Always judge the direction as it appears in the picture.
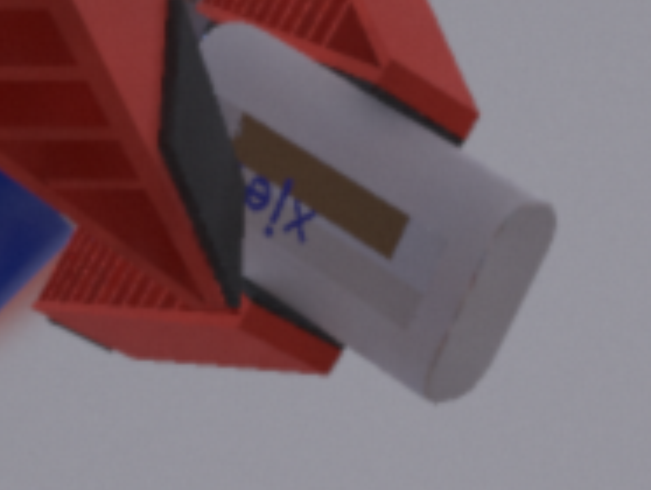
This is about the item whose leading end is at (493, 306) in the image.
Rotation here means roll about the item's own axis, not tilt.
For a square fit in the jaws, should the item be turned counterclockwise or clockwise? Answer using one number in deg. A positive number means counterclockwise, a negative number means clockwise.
-13.4
